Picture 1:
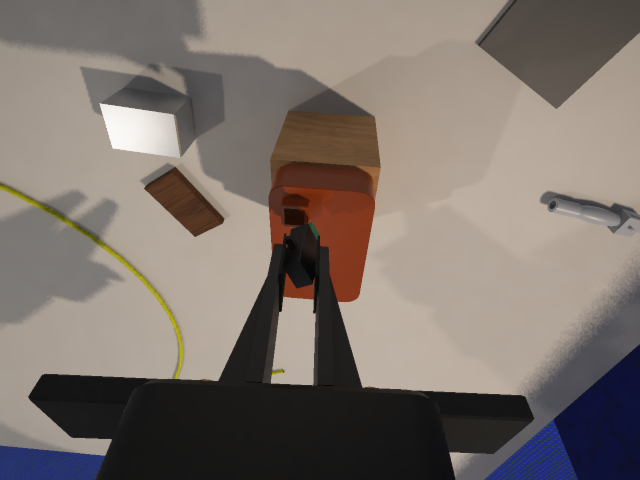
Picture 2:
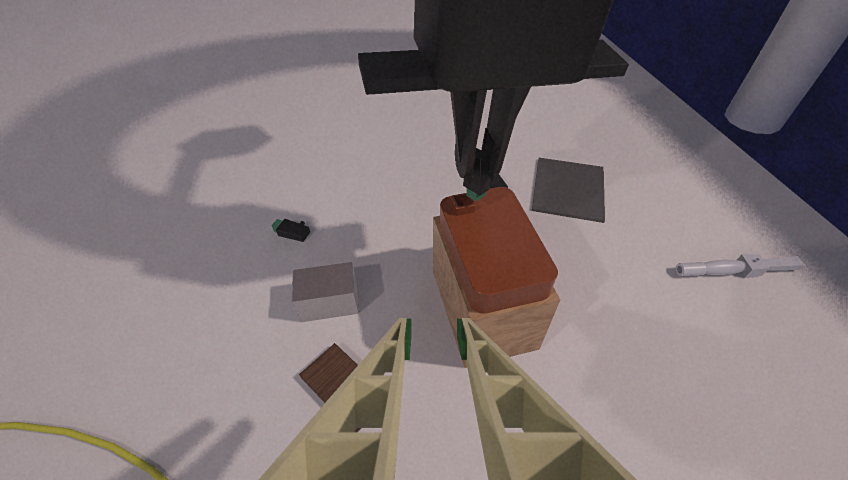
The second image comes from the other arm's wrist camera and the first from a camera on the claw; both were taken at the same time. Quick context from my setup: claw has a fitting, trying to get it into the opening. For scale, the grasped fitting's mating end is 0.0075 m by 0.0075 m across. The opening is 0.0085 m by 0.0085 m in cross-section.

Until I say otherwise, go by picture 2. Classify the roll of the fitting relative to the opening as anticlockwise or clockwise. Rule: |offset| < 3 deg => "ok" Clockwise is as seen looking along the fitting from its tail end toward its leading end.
Anticlockwise
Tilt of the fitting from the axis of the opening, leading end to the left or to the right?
Right
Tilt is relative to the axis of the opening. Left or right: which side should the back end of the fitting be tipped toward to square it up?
Right
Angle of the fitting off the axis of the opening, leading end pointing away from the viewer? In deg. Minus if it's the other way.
-4.7
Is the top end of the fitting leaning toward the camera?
No
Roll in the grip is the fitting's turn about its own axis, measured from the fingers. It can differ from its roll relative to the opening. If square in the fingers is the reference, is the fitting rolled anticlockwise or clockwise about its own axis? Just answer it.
Anticlockwise
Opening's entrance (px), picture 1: [294, 217]
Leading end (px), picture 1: [308, 231]
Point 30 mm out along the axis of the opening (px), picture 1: [283, 269]
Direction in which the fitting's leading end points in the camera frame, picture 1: [0.10, -0.57, 0.82]
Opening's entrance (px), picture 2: [463, 200]
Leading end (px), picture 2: [476, 195]
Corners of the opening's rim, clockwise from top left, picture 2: [453, 196], [467, 193], [472, 203], [458, 206]
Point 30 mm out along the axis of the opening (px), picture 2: [466, 157]
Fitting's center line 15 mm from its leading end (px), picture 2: [476, 173]
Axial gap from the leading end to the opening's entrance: 4.6 mm
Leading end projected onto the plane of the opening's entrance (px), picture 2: [475, 201]
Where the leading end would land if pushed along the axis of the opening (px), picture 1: [309, 224]
